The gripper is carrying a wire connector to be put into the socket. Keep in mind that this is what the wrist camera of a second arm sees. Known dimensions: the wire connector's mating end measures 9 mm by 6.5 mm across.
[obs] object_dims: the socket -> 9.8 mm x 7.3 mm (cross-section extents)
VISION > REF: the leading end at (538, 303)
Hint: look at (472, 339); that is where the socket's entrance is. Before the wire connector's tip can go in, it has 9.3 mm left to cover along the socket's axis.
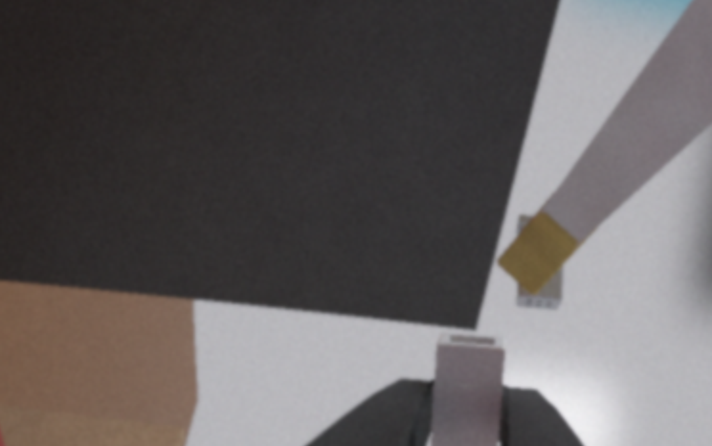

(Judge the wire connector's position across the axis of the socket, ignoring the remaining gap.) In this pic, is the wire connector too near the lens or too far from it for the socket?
Too near
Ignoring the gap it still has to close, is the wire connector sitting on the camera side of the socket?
Yes
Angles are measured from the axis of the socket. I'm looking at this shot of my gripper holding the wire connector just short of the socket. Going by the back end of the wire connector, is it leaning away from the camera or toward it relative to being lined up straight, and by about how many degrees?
Away from the camera, 31°
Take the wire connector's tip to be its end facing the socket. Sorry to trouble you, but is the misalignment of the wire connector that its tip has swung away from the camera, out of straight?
No
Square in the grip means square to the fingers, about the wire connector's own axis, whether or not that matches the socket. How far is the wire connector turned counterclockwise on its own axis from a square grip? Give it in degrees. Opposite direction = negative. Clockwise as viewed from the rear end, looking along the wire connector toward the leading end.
32
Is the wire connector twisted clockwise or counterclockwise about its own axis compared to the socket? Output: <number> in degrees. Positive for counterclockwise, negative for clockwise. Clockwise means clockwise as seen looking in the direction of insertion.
2
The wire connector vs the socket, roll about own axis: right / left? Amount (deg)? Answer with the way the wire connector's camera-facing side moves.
Right, 2°
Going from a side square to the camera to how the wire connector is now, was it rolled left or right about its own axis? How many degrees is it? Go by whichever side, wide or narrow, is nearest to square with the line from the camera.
Right, 5°
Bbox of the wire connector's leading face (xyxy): [515, 295, 563, 311]
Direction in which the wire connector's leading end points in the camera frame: [-0.08, 0.96, -0.28]
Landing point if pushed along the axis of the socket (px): (535, 347)
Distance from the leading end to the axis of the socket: 13 mm
